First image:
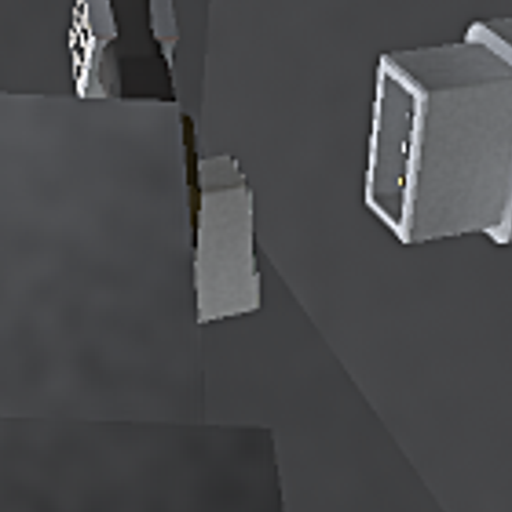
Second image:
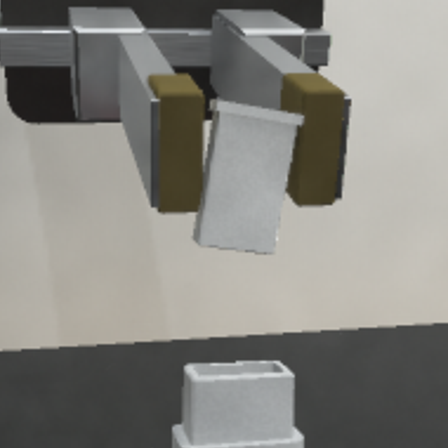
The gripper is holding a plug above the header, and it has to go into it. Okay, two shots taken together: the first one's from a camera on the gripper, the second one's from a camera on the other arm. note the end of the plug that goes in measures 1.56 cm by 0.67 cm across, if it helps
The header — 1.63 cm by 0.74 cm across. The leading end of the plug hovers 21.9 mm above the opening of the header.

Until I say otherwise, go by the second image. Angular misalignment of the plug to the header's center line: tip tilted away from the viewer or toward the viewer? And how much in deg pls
4° away

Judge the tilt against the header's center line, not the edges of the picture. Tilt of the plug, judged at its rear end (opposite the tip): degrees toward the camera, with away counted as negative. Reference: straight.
4°

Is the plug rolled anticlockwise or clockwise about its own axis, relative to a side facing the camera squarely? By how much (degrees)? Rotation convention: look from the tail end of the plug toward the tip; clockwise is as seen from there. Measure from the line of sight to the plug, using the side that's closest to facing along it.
14° anticlockwise

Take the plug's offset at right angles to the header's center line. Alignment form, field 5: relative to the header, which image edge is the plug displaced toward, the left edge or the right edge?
Left edge

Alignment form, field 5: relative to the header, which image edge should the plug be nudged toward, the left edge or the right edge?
Right edge

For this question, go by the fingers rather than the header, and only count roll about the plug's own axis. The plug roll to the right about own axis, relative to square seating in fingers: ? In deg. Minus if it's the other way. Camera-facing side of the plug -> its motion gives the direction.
-1

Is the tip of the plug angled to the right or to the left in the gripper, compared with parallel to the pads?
Left

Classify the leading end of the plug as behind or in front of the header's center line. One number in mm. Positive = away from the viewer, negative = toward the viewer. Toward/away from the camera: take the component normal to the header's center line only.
10

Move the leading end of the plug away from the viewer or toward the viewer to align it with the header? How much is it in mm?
10 mm toward
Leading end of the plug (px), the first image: (245, 231)
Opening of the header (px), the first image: (392, 150)
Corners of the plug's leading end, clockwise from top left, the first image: (229, 151), (249, 183), (260, 310), (241, 276)
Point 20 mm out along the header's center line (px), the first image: (225, 177)
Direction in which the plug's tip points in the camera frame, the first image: [0.97, -0.23, 0.12]
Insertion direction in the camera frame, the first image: [0.95, -0.17, 0.27]
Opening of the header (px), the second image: (238, 369)
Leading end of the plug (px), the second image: (232, 247)
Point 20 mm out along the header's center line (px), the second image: (240, 263)
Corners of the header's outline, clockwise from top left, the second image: (192, 366), (274, 362), (285, 372), (199, 376)
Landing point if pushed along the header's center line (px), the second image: (230, 355)
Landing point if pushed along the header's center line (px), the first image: (435, 198)

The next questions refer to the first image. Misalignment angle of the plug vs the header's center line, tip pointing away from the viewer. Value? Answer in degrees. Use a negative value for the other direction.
-9

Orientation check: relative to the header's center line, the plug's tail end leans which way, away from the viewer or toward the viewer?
Away
